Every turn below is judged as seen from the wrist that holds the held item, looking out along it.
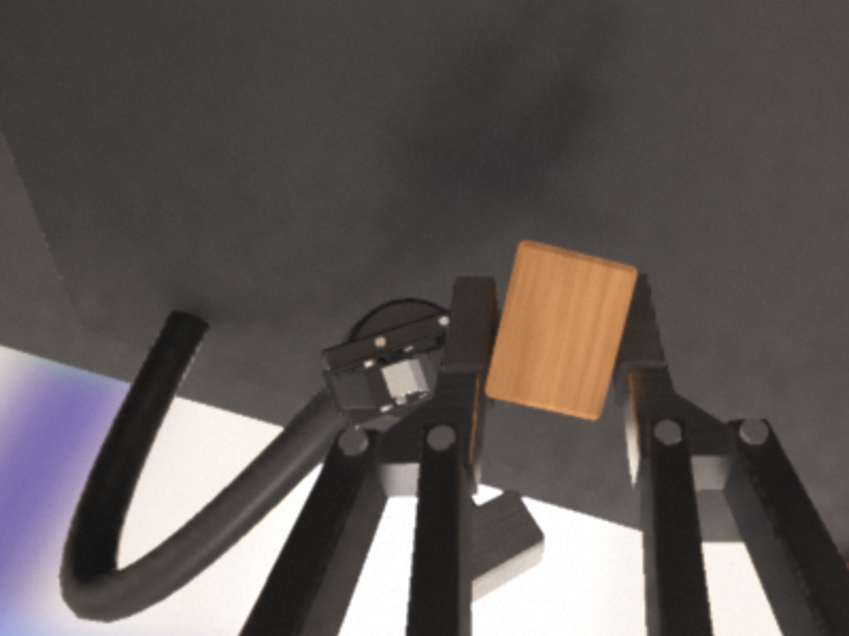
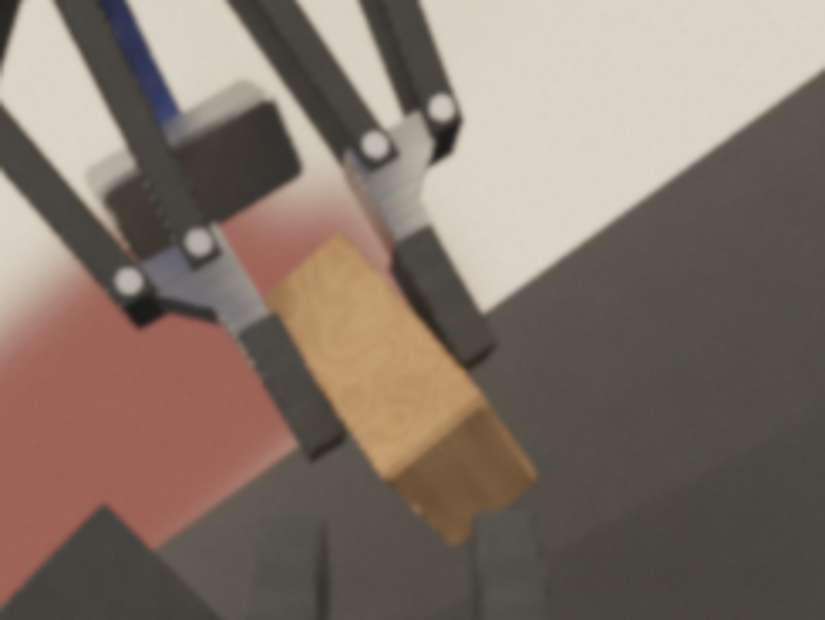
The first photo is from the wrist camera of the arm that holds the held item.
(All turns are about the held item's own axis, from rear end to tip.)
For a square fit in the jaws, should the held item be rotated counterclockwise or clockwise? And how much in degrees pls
counterclockwise, 14.8 degrees
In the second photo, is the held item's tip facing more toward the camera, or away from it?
toward
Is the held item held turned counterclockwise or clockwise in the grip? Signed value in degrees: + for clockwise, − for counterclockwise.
14.8
